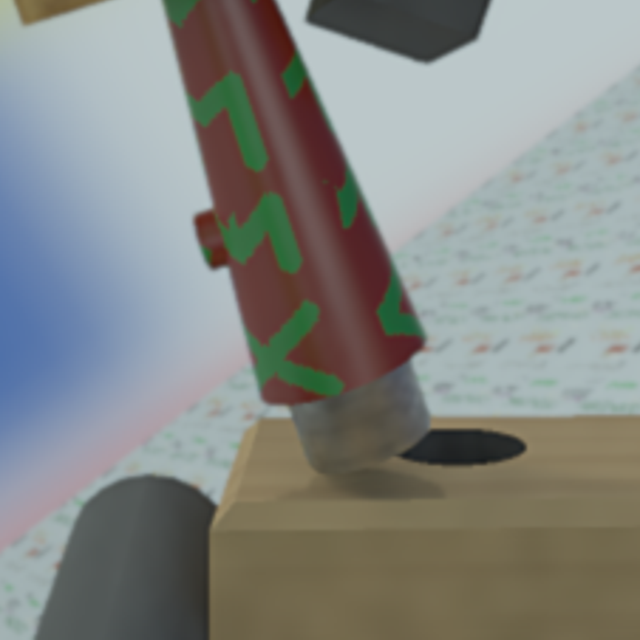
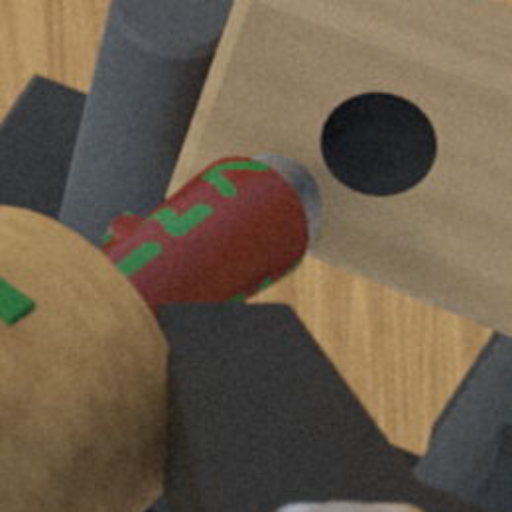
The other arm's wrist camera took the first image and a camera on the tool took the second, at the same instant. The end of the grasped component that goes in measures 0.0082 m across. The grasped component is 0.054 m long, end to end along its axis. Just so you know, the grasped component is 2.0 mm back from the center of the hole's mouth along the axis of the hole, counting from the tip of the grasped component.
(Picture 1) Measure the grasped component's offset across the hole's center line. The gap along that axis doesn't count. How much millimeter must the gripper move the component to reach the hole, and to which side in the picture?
5.5 mm to the right
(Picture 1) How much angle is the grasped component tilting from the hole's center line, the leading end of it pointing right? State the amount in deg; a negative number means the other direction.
18.8
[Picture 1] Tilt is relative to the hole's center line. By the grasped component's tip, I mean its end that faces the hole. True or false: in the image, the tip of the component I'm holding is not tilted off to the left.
True
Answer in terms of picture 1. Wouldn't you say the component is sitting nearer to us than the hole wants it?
Yes
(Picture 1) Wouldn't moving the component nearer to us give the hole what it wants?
No
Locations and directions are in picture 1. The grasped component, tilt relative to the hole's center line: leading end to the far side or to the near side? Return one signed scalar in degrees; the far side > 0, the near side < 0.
4.1
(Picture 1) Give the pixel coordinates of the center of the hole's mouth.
(457, 446)
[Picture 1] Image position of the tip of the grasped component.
(371, 444)
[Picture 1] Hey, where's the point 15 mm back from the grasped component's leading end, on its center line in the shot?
(294, 220)
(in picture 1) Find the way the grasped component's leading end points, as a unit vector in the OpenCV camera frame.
[0.32, 0.95, 0.05]
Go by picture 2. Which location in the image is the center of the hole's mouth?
(377, 145)
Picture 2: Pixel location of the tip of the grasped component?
(280, 197)
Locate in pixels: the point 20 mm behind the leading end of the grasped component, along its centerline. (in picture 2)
(142, 294)
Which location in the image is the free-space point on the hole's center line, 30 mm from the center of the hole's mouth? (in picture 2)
(317, 344)
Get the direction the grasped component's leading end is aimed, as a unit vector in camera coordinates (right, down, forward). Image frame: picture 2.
[0.62, -0.38, 0.69]
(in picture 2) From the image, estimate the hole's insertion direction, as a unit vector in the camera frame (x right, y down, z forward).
[0.33, -0.48, 0.81]
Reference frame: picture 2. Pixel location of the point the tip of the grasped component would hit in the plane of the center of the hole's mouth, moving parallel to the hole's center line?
(284, 187)
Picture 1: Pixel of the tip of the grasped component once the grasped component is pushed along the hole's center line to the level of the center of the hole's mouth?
(371, 476)
